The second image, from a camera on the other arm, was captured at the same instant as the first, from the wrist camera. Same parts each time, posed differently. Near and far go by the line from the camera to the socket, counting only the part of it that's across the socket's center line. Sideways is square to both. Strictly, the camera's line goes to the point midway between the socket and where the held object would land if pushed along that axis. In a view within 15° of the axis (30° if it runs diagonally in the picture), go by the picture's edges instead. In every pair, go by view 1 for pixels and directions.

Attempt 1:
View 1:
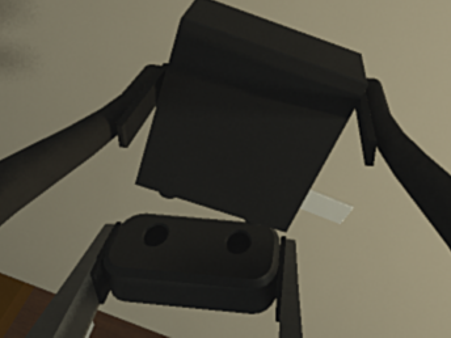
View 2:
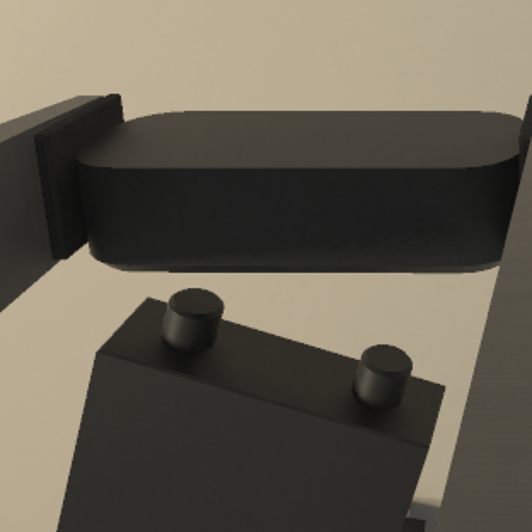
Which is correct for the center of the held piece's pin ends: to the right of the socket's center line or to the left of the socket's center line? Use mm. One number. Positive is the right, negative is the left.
+6.1

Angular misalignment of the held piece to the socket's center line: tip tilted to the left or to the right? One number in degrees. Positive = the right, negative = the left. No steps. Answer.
-18

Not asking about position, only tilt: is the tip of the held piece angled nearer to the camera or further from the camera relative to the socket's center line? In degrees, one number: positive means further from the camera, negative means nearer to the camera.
+6
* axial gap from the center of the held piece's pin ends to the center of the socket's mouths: 16.8 mm

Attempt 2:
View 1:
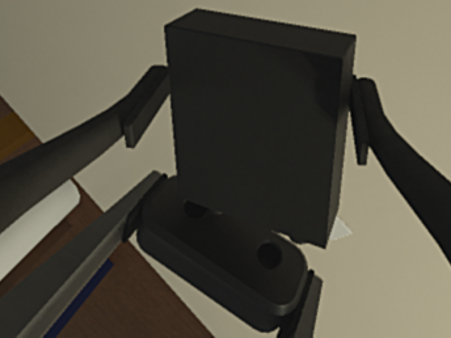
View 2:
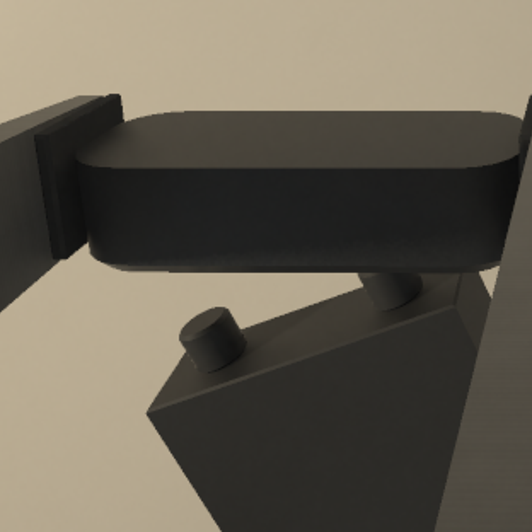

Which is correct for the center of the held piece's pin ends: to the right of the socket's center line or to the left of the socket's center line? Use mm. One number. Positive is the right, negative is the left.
+6.1

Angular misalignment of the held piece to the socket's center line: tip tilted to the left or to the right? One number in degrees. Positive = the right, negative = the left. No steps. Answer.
+21

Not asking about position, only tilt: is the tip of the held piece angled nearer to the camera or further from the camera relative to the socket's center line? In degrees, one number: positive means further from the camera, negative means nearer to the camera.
-4
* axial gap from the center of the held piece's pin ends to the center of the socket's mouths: 10.2 mm

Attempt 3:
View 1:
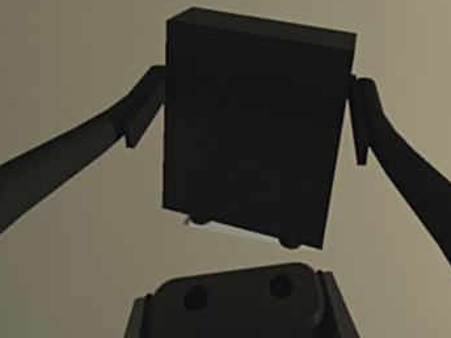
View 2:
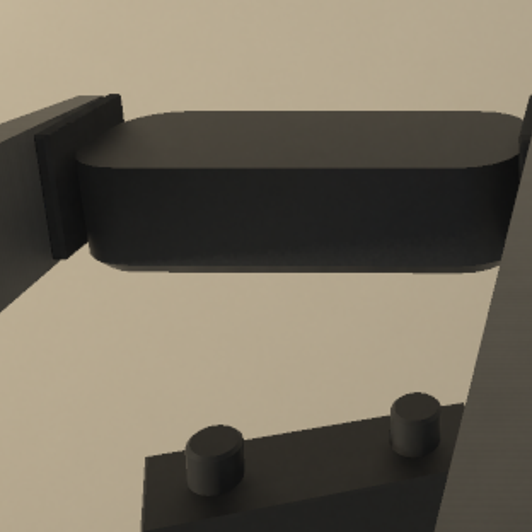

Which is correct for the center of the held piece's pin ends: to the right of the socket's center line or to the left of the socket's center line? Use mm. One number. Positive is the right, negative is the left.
+2.5

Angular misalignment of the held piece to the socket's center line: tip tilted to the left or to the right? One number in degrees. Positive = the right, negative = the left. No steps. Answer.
-5

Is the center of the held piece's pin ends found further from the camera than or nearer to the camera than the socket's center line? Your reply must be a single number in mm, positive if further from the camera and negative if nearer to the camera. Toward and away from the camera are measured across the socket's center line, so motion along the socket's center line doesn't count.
-1.4

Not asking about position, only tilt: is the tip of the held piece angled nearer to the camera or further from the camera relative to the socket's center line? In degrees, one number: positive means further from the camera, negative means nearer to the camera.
-4
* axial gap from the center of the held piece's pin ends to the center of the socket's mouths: 31.4 mm
